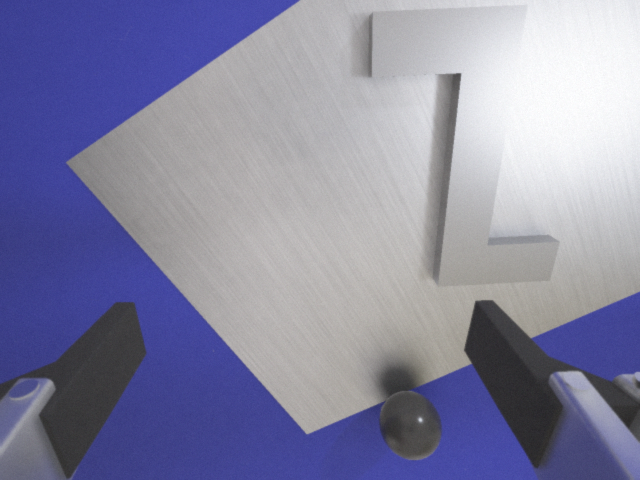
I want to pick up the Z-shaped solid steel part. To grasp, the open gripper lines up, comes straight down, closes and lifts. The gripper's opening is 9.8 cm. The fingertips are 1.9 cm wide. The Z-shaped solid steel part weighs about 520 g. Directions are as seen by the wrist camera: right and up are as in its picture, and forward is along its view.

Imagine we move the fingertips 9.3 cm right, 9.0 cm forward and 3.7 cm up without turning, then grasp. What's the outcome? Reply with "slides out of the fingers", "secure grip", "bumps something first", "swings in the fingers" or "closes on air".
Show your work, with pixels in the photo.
Open fingertips: [392, 220] and [566, 220]
Their height above the table: 1.6 cm
Way in: clear.
Between the pads: nothing. They close 0.5 cm short of it.
Answer: closes on air

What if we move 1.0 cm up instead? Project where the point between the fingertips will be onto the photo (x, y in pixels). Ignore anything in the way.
[307, 293]

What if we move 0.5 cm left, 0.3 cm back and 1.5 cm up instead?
[291, 279]

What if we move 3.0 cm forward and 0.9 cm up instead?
[310, 285]
